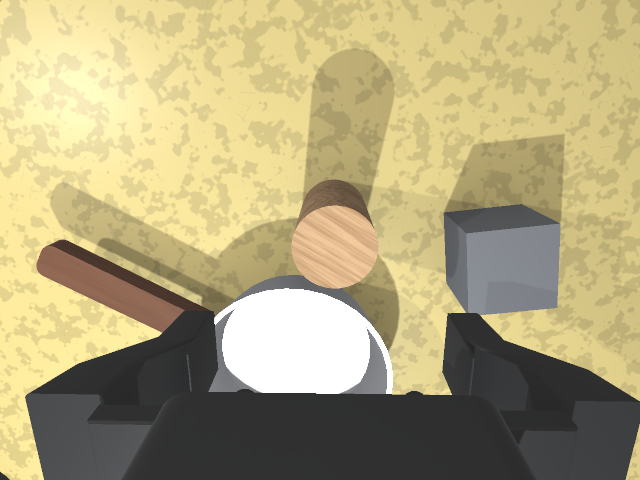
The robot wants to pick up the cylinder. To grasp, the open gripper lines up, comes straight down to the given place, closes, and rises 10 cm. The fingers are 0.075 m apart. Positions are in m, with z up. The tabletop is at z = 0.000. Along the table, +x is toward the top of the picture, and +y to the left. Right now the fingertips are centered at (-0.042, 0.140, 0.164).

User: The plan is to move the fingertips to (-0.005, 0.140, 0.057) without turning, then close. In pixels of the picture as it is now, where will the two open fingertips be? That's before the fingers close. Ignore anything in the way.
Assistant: (261, 177) and (399, 178)

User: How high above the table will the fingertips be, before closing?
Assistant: 0.057 m

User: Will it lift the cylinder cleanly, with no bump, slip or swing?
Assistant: No.

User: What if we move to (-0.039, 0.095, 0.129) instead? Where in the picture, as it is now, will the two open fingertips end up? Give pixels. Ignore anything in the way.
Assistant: (347, 291) and (534, 292)

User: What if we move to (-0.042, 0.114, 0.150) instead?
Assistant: (296, 320) and (506, 322)

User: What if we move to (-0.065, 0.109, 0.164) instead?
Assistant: (309, 401) and (530, 404)

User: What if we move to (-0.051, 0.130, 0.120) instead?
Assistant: (266, 306) and (440, 308)

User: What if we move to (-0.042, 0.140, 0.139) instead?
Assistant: (232, 307) and (428, 309)

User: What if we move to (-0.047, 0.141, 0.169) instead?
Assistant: (208, 359) and (441, 362)

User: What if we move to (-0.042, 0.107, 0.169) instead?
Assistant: (313, 349) and (551, 352)
